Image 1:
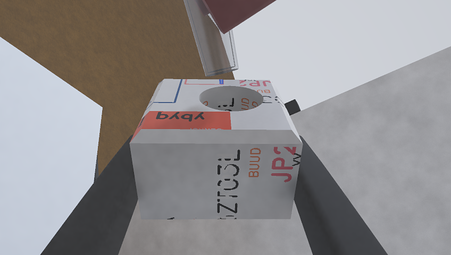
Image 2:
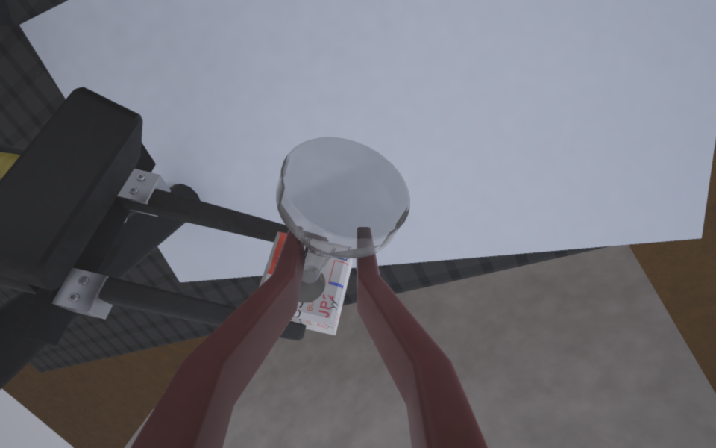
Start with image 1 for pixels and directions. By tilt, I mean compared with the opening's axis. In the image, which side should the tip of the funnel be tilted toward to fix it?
Left
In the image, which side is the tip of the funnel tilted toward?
Right
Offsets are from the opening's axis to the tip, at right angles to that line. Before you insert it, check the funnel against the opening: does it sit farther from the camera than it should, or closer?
Farther
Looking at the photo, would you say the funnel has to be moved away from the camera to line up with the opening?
No
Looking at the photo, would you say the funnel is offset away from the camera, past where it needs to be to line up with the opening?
Yes
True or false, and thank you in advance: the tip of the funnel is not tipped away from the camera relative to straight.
True
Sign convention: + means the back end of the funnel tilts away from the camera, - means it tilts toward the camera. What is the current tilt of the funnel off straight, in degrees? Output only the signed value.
+14
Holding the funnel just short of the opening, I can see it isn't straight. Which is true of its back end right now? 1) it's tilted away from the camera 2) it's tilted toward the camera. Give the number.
1
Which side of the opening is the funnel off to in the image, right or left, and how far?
Left, 2.6 mm
